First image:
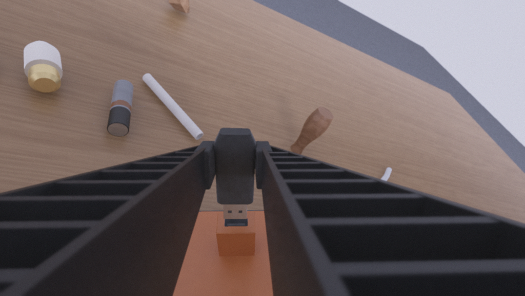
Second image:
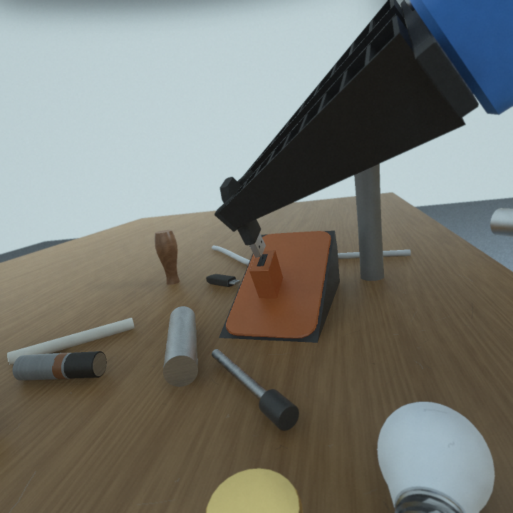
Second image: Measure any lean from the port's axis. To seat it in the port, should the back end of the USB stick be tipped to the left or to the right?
right
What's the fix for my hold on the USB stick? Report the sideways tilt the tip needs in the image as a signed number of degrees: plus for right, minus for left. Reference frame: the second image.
-7°
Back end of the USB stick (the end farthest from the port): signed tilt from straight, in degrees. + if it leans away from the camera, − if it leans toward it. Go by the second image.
5°
